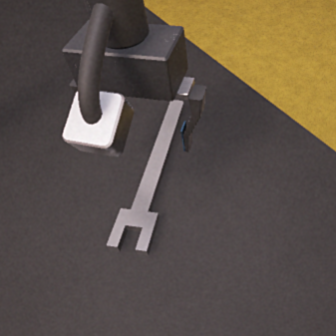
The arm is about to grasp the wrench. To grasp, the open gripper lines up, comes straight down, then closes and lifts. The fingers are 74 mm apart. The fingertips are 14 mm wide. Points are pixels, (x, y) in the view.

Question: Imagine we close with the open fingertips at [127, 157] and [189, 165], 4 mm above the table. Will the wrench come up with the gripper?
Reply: Yes.
